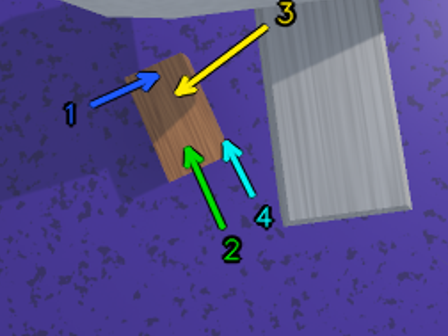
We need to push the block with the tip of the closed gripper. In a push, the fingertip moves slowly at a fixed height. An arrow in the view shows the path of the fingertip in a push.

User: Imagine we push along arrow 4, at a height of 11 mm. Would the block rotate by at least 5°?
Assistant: Yes
